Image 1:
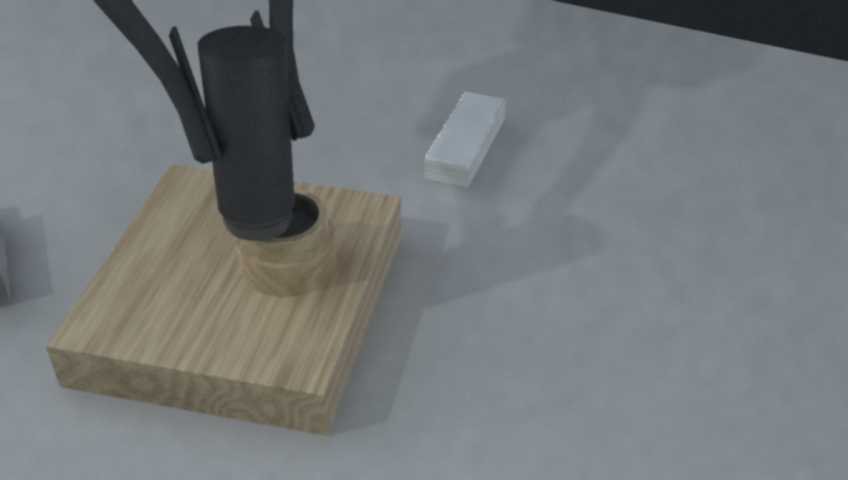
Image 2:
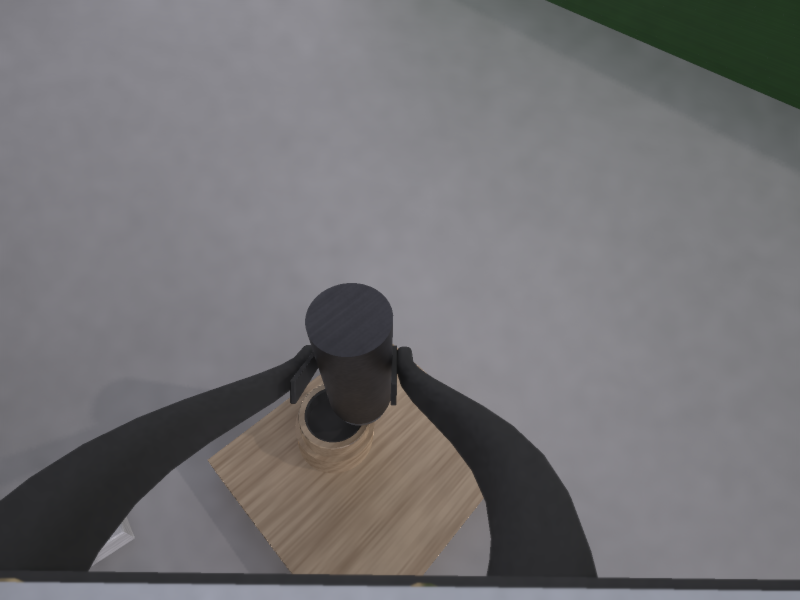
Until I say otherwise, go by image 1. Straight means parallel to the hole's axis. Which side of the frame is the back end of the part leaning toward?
Right
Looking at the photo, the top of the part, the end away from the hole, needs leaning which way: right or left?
left
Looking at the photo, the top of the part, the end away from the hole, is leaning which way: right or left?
right
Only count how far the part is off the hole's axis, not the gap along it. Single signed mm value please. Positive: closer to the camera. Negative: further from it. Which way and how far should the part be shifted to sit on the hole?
-8
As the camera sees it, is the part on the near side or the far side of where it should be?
the near side
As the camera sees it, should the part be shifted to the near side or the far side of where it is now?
the far side
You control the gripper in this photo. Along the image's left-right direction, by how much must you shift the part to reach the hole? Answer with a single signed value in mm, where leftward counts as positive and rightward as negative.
-9 mm
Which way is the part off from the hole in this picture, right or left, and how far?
Left, 9 mm
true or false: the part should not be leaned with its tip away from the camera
false
